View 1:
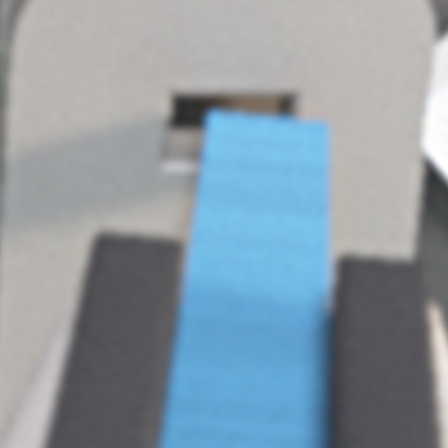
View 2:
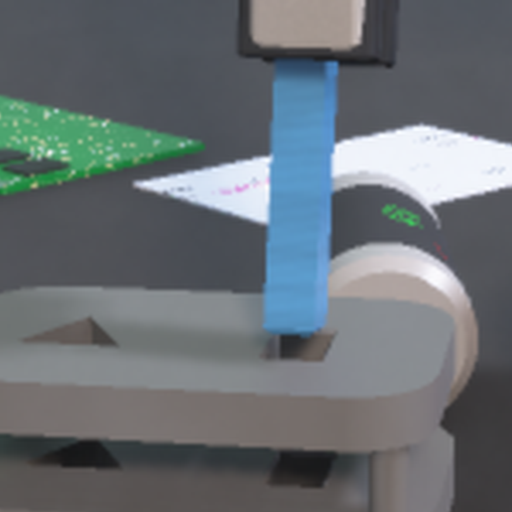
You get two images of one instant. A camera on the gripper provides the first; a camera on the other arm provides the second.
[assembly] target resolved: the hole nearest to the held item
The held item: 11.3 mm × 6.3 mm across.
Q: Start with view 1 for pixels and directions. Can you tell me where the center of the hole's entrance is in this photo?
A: (231, 131)

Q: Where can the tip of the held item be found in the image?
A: (268, 145)

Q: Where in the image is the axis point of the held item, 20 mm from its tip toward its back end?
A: (259, 261)

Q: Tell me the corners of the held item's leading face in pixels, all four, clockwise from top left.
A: (217, 115), (322, 125), (318, 174), (213, 164)

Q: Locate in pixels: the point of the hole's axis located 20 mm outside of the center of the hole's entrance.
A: (269, 250)

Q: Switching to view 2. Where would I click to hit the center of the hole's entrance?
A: (298, 344)

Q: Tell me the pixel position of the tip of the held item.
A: (295, 331)

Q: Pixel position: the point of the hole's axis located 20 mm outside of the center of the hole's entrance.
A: (297, 191)

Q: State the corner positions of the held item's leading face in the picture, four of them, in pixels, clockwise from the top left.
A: (269, 333), (281, 327), (320, 329), (309, 335)

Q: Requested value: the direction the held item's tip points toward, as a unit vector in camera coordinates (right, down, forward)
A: [-0.04, 1.00, 0.02]

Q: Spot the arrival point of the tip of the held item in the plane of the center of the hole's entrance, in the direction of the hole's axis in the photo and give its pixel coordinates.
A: (295, 351)

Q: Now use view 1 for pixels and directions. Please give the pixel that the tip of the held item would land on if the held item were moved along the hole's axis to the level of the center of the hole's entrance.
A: (262, 130)

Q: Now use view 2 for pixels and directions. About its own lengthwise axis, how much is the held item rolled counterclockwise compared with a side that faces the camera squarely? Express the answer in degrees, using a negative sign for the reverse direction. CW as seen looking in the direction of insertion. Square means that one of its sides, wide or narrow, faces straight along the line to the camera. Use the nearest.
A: -8

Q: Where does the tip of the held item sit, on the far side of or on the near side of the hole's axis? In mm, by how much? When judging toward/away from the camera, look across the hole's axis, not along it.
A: 3.1 mm to the near side

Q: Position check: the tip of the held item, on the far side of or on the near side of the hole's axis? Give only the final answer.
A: near side

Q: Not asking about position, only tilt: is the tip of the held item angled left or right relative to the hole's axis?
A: left

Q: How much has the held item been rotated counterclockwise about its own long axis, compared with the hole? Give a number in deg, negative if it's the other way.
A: 1

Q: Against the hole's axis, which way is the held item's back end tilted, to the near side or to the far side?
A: far side

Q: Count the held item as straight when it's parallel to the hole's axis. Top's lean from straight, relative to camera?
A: 13° away from the camera.

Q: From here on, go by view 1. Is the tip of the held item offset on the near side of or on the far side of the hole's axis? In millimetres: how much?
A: 1.1 mm to the far side

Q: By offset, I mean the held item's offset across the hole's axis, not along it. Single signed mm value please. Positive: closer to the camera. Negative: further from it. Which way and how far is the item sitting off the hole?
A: -1.1

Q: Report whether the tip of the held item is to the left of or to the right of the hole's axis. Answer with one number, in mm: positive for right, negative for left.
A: 2.9
